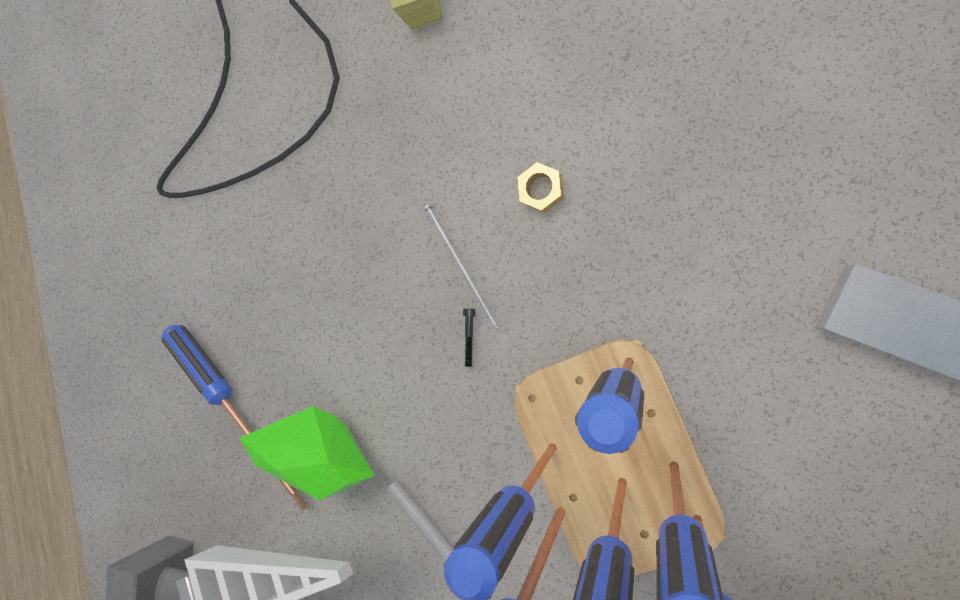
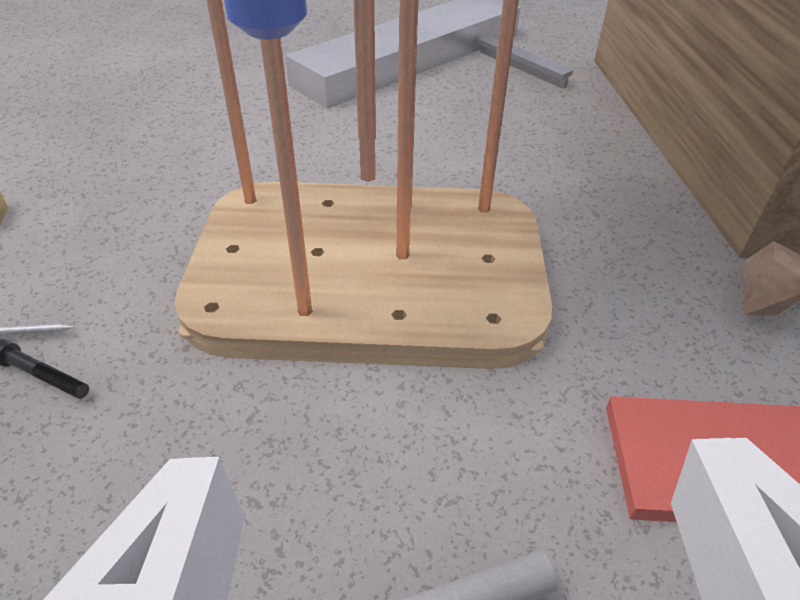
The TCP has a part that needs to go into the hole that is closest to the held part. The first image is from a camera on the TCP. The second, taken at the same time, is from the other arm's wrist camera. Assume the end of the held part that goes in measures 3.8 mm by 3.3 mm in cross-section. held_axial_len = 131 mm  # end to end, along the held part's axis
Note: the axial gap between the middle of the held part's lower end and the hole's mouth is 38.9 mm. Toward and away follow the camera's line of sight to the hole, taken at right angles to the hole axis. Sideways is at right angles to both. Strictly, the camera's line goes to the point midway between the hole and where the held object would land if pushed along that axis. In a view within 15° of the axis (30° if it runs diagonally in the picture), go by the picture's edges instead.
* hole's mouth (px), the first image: (573, 497)
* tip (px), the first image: (560, 511)
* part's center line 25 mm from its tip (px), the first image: (549, 537)
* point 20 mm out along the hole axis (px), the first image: (566, 514)
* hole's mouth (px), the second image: (399, 314)
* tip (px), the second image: (368, 177)
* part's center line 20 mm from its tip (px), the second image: (366, 92)
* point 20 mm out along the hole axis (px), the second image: (400, 255)
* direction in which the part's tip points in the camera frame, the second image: [-0.01, 0.72, 0.70]
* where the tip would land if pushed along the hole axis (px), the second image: (371, 303)
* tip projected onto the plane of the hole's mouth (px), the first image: (574, 479)

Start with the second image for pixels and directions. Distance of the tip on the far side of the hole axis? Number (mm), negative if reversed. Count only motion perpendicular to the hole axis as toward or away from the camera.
+4.2

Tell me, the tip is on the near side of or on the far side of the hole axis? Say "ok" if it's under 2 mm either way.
far side

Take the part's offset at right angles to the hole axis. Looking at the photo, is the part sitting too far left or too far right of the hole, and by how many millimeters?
Too far left, 7.2 mm

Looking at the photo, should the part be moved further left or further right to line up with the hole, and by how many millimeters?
Further right, 7.2 mm

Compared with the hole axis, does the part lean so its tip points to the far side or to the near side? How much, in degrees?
0°

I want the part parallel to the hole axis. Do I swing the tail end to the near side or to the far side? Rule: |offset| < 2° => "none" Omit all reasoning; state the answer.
none

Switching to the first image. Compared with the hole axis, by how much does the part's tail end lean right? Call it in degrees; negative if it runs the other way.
0
